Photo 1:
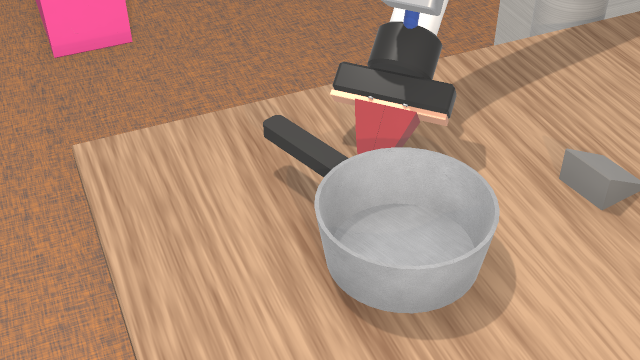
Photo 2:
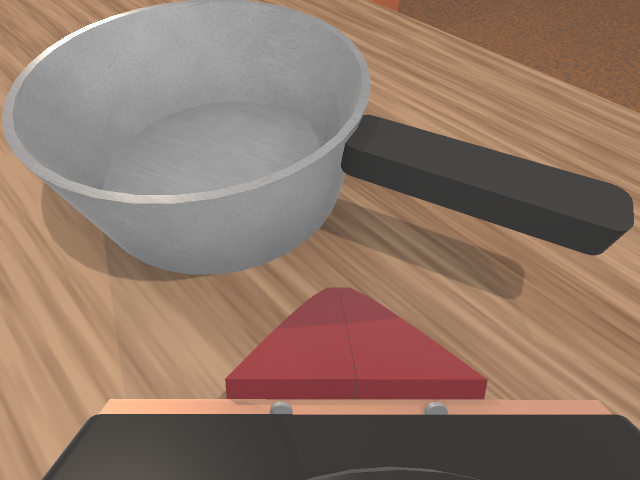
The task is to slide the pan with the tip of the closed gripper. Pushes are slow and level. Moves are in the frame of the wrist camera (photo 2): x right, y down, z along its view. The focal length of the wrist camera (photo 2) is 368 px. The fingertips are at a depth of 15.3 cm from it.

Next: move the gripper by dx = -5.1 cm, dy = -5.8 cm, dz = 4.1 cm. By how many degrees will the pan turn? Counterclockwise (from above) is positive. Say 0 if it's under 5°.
0

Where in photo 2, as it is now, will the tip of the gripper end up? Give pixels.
(236, 177)

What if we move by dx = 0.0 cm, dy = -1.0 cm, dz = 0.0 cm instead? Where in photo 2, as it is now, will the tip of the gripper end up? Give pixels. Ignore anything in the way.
(338, 274)

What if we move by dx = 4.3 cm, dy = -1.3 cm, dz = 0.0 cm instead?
(442, 268)

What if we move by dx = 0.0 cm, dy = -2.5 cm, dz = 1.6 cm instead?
(336, 240)
